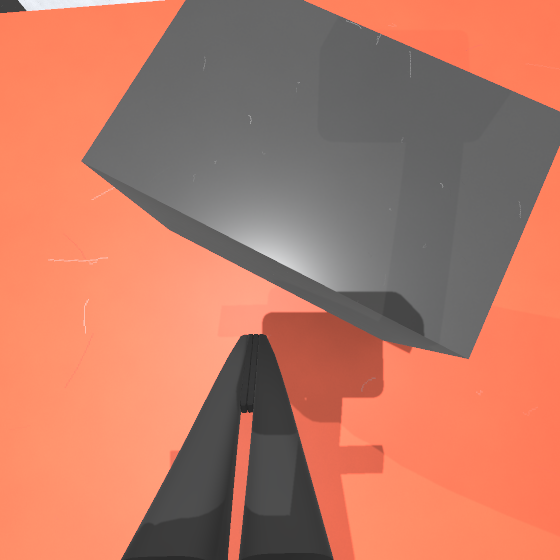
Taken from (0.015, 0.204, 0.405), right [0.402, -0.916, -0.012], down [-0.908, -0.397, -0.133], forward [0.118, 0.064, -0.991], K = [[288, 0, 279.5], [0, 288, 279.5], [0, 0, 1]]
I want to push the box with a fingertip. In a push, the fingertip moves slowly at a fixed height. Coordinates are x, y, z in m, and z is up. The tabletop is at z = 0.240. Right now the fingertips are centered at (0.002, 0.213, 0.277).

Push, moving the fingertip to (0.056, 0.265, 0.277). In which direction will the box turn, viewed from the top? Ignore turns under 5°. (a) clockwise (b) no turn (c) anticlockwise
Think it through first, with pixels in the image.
The push goes from (253, 337) to (199, 185).
In the image, it goes mostly up.
The center of mass is at (314, 189).
The push's line passes left of the center of mass.
Pushing up, left of the center of mass, turns it clockwise.
Answer: a
